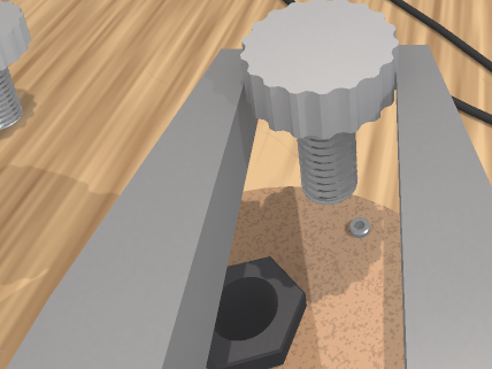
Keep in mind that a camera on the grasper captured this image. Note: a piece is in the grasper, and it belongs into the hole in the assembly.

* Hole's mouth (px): [244, 307]
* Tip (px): [329, 183]
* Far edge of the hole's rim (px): [243, 277]
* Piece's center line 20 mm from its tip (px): [324, 110]
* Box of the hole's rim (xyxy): [210, 277, 278, 340]
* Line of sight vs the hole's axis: 35°
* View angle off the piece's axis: 42°
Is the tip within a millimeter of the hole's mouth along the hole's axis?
No
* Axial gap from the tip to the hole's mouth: 8.1 mm
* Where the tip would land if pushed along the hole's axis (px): [331, 210]
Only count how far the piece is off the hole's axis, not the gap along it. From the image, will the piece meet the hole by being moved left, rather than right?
Yes
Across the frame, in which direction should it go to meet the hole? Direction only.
left
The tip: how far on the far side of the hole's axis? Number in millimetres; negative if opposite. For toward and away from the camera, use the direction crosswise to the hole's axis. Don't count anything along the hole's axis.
+17.4
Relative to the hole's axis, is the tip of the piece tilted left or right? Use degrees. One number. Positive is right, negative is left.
0
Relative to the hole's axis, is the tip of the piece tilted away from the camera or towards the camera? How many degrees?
0°
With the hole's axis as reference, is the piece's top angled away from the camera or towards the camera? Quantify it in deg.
0°
